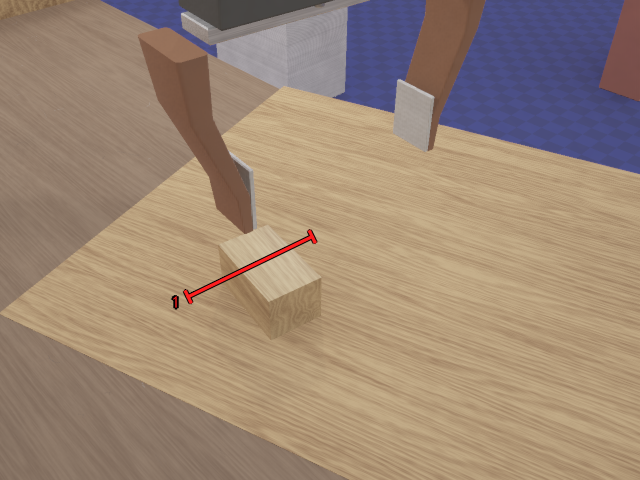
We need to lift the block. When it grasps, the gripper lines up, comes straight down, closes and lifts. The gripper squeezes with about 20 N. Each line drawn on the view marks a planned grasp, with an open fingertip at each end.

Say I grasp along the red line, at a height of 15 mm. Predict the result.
It's held firmly, and lifts cleanly.
